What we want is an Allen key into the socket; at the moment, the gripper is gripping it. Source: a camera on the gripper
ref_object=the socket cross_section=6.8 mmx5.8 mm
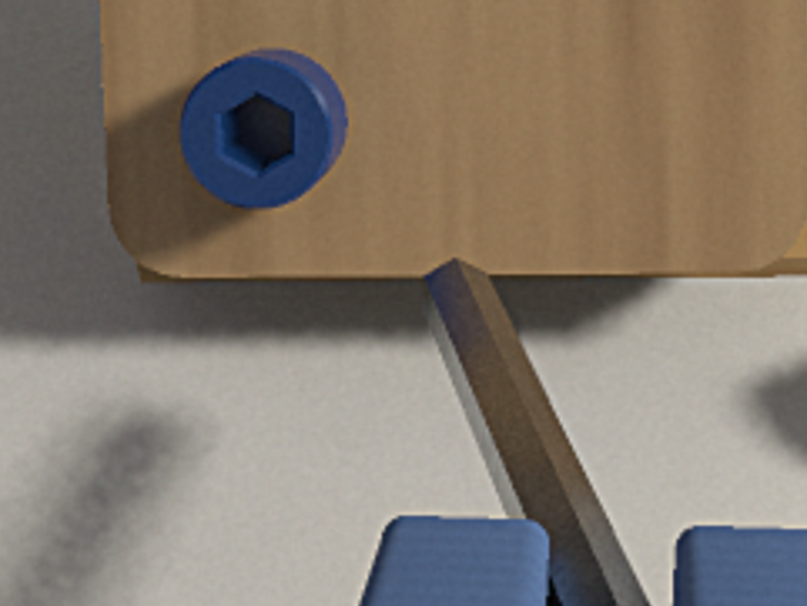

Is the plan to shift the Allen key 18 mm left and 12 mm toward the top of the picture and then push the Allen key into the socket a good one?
No. Swing the Allen key's rear end 16° left and 12° toward the top of the picture, pivoting on its tip. Twist it 3° counterclockwise, as seen from its rear end. Then make that move, and push it straight in.
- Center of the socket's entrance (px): [255, 134]
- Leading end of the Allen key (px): [453, 288]
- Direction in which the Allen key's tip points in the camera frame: [-0.29, -0.31, 0.91]
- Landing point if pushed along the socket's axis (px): [462, 270]
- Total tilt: 20°
